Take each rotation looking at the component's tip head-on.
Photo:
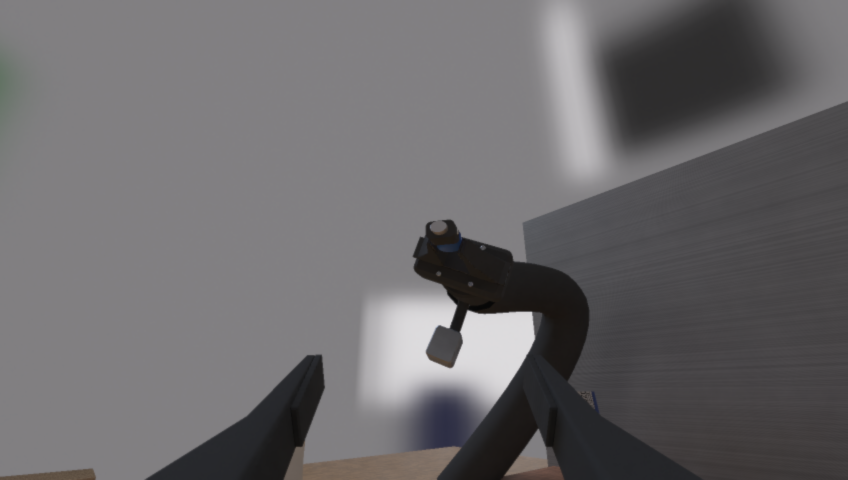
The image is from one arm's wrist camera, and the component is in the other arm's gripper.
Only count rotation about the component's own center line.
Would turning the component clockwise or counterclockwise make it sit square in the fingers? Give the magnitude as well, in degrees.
22 degrees clockwise
